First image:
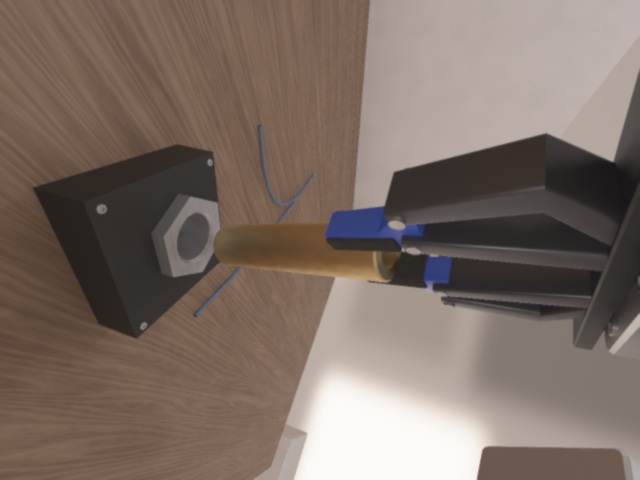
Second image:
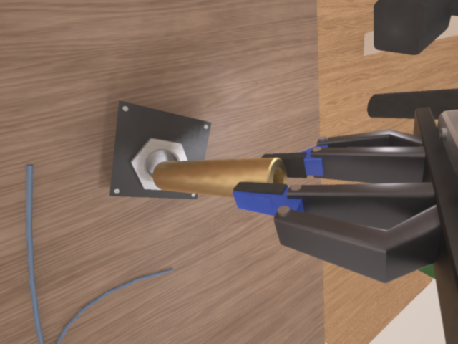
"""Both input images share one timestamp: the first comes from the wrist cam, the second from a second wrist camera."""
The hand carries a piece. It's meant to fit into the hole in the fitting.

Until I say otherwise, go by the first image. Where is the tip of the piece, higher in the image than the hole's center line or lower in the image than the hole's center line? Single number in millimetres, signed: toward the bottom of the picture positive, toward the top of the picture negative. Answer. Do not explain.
-1
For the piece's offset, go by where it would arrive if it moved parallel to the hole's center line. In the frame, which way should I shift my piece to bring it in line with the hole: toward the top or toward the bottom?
bottom
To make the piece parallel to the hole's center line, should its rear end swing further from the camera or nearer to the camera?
Further
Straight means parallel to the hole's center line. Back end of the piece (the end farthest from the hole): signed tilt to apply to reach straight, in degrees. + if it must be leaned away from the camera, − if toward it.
27°
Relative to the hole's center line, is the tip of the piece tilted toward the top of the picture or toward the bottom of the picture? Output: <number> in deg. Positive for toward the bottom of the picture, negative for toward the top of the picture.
+8
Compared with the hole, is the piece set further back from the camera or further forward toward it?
Further back
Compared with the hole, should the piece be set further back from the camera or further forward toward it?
Further forward
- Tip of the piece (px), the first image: (231, 245)
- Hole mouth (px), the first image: (196, 237)
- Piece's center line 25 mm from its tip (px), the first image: (258, 246)
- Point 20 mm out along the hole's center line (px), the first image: (225, 245)
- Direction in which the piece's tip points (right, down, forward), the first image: [-0.80, -0.03, 0.61]
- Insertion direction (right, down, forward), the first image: [-0.95, -0.25, 0.20]
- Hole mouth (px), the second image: (163, 166)
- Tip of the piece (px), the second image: (165, 175)
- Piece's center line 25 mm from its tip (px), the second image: (184, 176)
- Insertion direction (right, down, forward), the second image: [-0.45, -0.27, 0.85]
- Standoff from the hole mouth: 22 mm
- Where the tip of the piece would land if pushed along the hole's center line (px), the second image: (161, 169)
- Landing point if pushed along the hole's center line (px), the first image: (200, 236)
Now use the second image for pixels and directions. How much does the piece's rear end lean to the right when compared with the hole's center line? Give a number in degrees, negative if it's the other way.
+27
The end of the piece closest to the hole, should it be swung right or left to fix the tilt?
It should be swung right.
